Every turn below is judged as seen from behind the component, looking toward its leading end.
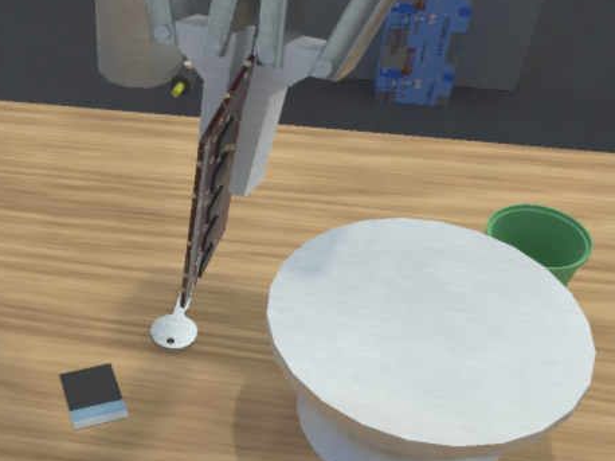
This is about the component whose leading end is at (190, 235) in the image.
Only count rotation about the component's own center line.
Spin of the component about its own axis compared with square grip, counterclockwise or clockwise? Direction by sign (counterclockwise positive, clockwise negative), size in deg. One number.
8
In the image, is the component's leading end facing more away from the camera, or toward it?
toward
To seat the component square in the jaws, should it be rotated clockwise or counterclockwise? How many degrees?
clockwise, 8 deg
